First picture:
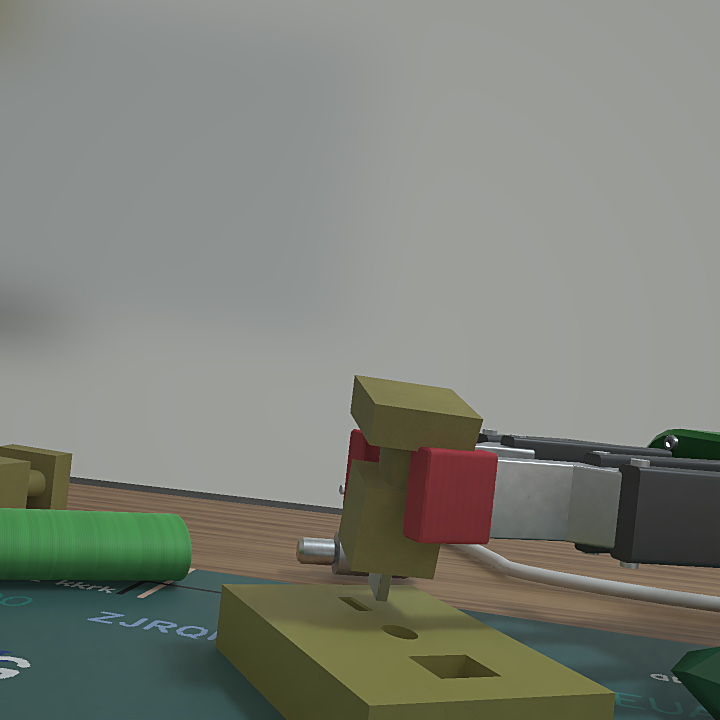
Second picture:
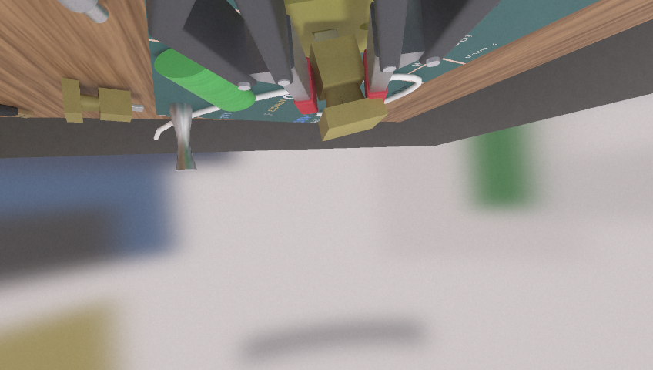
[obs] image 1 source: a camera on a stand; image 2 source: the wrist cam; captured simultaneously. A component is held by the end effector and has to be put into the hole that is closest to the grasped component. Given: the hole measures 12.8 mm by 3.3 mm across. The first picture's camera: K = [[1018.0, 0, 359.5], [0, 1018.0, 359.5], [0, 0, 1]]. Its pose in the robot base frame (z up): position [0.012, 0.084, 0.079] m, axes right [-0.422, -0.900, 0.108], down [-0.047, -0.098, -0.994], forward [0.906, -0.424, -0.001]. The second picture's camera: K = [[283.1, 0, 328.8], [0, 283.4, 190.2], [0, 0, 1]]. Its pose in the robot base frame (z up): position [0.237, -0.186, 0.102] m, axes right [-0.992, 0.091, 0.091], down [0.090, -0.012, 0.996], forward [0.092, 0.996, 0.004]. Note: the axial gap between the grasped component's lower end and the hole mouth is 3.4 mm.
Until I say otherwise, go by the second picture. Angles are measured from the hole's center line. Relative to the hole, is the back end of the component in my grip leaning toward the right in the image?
Yes
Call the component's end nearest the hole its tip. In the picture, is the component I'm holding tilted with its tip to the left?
Yes
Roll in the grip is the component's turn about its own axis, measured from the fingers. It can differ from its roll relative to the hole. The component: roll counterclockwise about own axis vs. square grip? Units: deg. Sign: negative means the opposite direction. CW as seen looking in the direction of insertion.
-14.1
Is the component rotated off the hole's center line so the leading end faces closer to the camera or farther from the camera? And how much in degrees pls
farther, 0.3°
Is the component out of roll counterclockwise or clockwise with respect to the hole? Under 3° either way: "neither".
clockwise
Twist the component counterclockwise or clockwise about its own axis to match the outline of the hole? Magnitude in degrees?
counterclockwise, 14.0°
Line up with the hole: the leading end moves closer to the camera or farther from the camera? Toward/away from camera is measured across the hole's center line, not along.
farther
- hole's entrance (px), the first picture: (354, 603)
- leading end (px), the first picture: (377, 591)
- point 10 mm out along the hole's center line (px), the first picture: (359, 565)
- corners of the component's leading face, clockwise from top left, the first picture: (368, 581), (378, 582), (386, 601), (375, 600)
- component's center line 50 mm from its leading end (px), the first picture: (414, 405)
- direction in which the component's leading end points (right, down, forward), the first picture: [-0.18, 0.97, 0.18]
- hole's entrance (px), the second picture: (324, 32)
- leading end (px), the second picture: (324, 32)
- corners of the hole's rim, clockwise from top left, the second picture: (312, 32), (335, 29), (335, 32), (313, 35)
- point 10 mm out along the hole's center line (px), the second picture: (325, 50)
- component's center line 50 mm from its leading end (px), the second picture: (351, 124)
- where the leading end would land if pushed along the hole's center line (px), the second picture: (324, 26)
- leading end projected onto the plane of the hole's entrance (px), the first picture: (375, 604)
